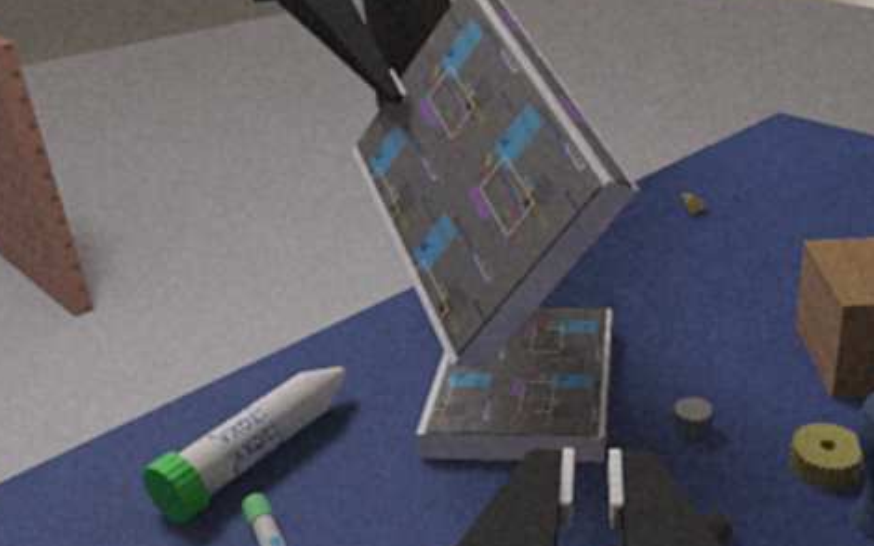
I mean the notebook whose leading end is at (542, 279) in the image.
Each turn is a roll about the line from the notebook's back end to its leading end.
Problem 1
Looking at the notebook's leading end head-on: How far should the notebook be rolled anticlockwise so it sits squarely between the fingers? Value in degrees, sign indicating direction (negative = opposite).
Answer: 30
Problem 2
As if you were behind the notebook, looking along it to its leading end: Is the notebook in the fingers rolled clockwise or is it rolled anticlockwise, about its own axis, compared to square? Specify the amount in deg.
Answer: 30° anticlockwise
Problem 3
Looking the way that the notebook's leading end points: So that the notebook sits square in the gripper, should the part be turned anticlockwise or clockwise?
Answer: Clockwise
